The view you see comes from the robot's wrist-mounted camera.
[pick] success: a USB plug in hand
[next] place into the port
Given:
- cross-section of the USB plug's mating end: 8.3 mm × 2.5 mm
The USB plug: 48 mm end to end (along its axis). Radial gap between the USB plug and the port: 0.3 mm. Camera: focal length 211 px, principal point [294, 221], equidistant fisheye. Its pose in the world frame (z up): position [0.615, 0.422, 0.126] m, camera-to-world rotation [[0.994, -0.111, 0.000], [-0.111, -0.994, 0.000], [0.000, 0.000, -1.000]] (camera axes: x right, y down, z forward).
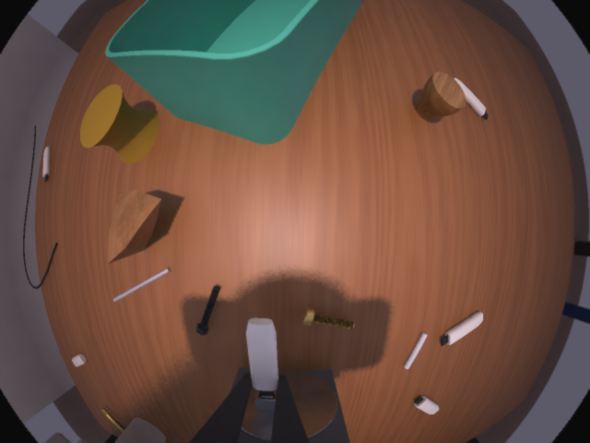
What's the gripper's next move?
It's lined up and straight, so guide it straight in.
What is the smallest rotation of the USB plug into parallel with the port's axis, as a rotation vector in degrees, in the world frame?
[0, 0, 0]
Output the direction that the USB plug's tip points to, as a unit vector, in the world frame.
[-0.11, -0.99, -0.01]
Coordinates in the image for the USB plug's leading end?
[266, 394]
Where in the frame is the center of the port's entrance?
[266, 395]
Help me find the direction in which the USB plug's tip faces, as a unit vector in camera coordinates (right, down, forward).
[0.00, 1.00, 0.01]
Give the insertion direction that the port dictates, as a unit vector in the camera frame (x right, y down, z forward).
[0.00, 1.00, 0.00]
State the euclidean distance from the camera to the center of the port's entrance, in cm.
12.9 cm
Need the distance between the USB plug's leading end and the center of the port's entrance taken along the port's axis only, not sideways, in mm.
1.5
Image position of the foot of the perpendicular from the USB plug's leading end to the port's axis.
[266, 394]
